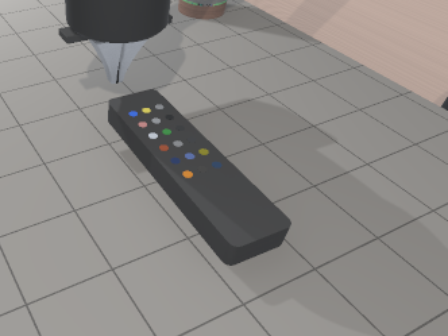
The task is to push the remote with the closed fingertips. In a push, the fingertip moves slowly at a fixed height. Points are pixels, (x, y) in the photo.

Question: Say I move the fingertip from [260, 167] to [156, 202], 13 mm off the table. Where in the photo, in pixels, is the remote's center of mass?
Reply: [184, 163]

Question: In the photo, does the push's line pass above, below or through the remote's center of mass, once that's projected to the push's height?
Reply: Below it

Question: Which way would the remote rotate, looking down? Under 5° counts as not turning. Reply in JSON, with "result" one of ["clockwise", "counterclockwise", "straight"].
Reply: {"result": "clockwise"}
